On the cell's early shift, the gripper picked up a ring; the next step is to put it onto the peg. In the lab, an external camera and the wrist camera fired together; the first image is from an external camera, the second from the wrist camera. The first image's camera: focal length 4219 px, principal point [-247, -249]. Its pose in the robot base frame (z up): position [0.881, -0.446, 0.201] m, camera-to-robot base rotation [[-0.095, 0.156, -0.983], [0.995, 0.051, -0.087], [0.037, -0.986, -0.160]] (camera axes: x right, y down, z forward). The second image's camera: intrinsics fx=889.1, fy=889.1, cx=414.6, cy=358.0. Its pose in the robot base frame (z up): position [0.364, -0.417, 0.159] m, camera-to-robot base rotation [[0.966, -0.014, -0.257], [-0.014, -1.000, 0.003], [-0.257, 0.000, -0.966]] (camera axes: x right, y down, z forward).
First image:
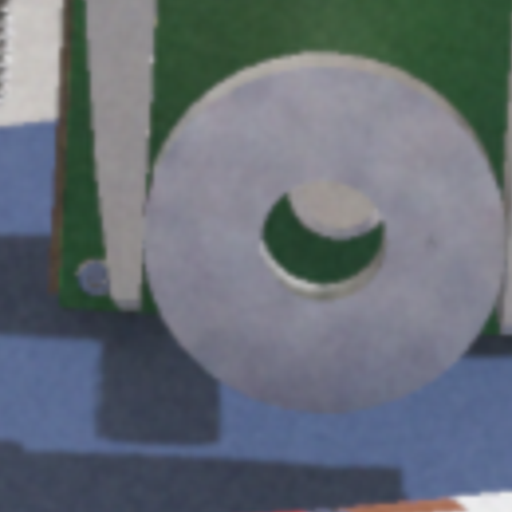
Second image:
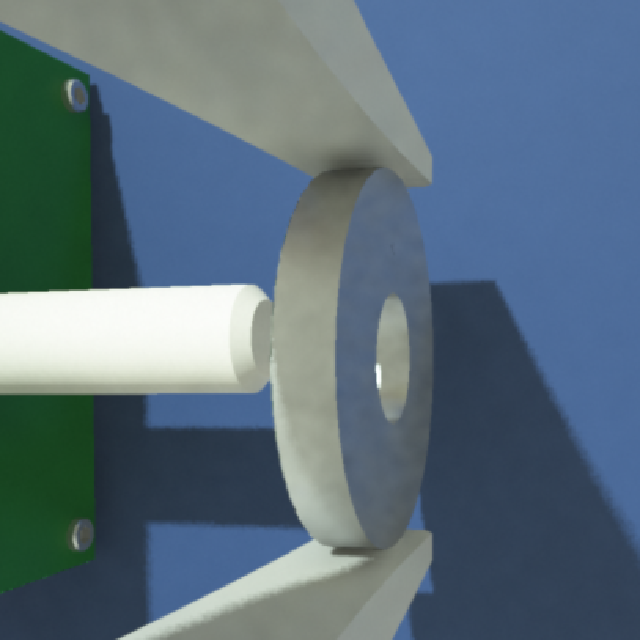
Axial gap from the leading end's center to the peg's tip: 9 mm
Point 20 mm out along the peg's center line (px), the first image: [347, 231]
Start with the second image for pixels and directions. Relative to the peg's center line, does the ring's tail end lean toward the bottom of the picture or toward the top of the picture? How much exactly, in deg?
1° down
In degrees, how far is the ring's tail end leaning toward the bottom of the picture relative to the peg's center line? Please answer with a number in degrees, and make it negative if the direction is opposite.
1
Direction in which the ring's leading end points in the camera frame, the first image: [0.11, -0.18, 0.98]
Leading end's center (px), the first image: [322, 225]
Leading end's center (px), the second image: [340, 358]
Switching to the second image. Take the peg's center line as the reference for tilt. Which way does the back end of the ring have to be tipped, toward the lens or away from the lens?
Toward the lens
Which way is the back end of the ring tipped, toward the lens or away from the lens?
Away from the lens
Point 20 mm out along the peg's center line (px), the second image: [416, 335]
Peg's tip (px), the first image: [341, 191]
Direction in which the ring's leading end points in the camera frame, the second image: [-0.97, 0.00, 0.23]
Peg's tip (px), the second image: [267, 338]
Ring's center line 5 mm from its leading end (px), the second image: [377, 358]
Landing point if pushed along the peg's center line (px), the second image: [275, 359]
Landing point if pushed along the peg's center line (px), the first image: [320, 207]
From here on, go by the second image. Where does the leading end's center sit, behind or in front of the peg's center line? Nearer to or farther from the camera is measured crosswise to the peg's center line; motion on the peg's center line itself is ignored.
Behind
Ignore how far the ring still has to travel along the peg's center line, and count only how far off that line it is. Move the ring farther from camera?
No
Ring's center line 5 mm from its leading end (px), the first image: [323, 236]
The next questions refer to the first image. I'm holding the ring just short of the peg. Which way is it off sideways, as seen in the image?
Left.
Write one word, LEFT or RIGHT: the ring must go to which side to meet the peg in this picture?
RIGHT
